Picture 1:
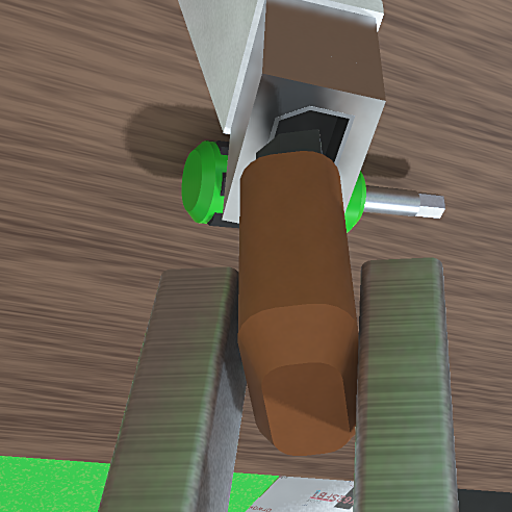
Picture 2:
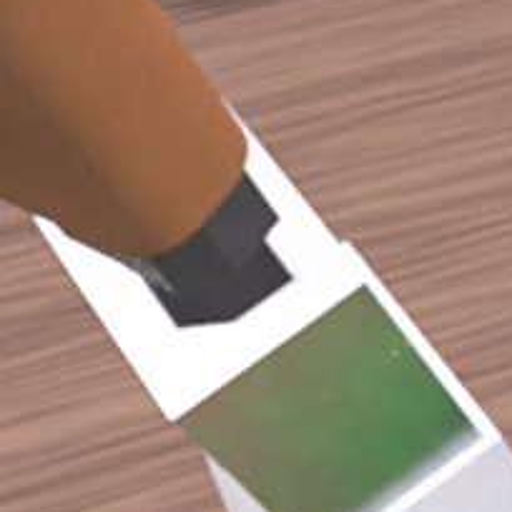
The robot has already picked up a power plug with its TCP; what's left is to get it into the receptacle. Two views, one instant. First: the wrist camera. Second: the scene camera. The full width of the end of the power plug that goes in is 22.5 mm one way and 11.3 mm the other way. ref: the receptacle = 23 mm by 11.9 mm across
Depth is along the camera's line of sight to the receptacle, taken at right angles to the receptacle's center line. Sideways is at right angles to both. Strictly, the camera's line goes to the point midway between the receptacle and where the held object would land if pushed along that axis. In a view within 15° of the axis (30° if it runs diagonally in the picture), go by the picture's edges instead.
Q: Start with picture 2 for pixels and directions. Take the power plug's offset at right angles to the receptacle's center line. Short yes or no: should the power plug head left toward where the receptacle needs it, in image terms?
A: No

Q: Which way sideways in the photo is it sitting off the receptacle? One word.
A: left

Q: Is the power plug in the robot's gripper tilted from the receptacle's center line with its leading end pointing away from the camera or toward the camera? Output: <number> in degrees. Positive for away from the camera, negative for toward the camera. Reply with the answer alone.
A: -1

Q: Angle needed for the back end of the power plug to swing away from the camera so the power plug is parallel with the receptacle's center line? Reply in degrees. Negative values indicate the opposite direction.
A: -1

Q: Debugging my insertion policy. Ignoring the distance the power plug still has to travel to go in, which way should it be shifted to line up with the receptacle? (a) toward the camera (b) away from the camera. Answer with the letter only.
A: b

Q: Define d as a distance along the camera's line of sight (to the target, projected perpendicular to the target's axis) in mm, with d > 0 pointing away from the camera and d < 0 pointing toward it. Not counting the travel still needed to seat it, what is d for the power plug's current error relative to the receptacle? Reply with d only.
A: -1

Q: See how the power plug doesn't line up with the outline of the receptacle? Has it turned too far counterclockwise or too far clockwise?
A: counterclockwise

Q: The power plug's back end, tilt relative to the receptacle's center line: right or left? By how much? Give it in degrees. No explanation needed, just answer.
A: 2° right

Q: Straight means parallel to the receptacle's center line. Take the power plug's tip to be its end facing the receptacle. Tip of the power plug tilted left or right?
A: Left

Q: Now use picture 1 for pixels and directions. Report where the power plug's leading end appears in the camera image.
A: (294, 184)

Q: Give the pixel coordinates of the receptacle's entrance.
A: (300, 162)

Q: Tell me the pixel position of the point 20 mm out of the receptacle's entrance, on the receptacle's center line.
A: (300, 234)

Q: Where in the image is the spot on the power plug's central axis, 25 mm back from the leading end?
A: (299, 279)

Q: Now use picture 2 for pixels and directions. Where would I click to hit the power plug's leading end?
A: (162, 225)

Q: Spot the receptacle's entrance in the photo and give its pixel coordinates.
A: (192, 244)

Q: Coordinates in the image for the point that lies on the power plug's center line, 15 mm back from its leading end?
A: (78, 121)

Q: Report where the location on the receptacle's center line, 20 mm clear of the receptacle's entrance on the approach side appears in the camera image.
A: (79, 115)

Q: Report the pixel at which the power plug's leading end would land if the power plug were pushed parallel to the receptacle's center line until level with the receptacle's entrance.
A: (189, 256)

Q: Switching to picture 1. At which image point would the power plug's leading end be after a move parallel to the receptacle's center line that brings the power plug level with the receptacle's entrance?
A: (294, 166)

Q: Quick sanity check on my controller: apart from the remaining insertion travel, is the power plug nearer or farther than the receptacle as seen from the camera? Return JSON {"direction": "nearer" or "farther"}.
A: {"direction": "farther"}

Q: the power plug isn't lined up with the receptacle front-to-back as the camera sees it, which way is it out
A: back, away from the camera
